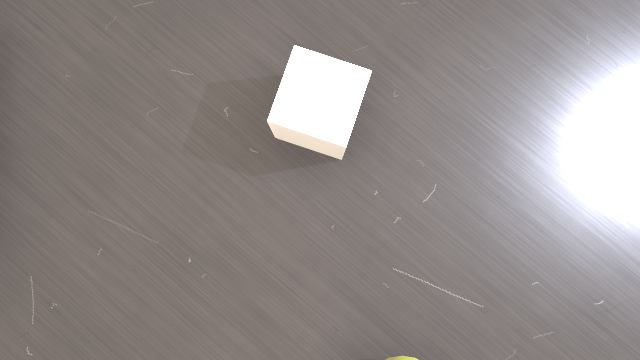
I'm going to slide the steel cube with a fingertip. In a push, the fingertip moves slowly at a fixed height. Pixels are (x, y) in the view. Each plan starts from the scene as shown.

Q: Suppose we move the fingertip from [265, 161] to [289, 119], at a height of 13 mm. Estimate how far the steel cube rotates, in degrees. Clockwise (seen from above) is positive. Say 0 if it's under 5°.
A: 19

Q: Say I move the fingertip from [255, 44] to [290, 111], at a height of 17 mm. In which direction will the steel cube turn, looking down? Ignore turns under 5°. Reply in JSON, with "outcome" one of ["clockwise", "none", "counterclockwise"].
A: {"outcome": "counterclockwise"}

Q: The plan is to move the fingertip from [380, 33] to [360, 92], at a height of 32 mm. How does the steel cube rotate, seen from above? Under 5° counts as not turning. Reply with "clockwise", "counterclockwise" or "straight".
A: clockwise
